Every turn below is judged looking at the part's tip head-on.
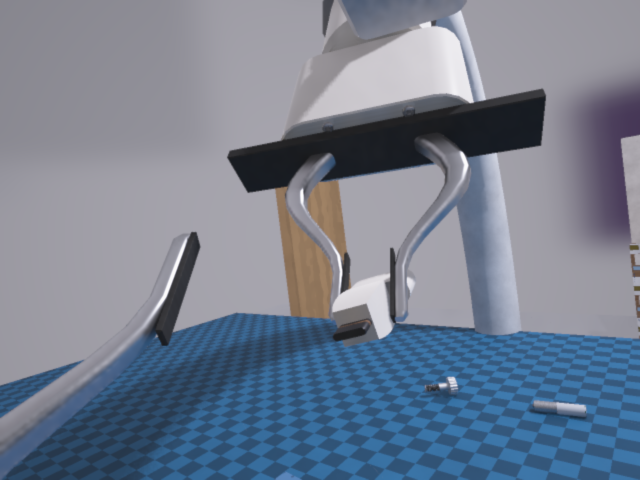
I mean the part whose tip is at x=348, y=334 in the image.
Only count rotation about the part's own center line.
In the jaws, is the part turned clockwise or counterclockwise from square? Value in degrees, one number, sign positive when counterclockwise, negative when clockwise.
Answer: 11.7
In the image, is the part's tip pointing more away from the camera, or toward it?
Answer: Toward
